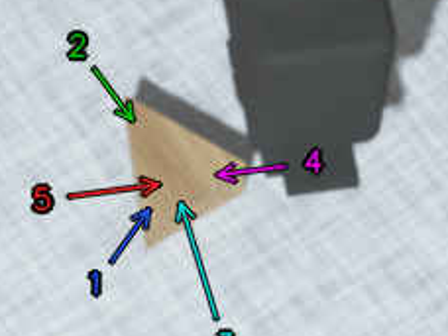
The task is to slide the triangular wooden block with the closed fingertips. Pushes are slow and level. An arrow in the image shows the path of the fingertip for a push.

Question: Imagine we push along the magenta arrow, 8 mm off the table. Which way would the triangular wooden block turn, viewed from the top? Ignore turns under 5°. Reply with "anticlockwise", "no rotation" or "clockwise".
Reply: clockwise
